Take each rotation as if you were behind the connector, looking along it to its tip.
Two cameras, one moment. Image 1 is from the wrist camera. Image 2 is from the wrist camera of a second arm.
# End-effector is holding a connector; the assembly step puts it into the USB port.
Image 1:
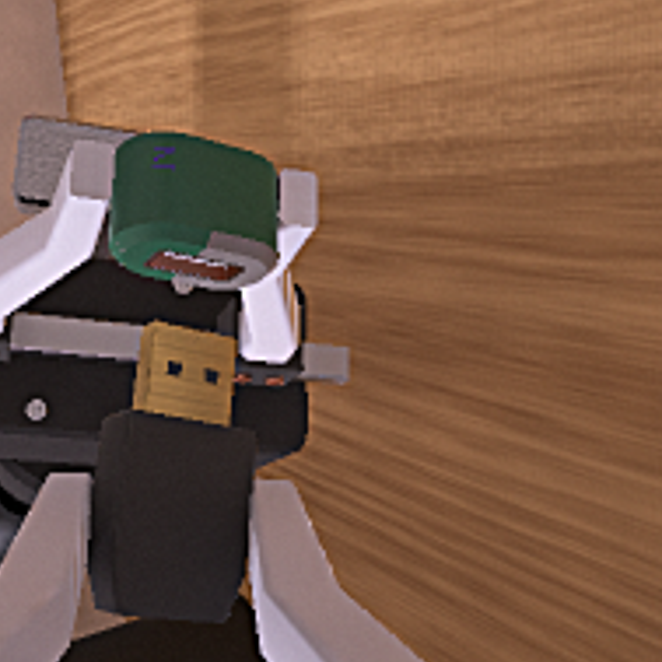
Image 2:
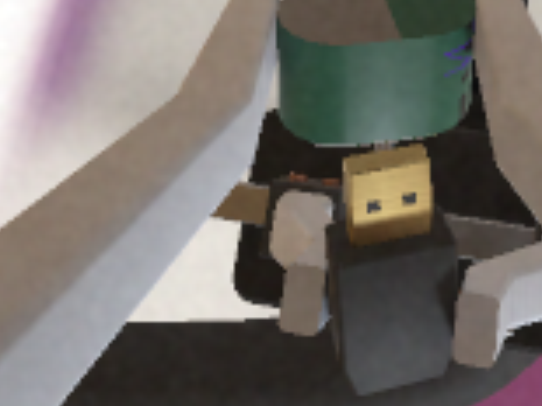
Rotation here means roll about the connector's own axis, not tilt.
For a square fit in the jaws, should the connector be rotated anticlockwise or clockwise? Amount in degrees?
25° anticlockwise
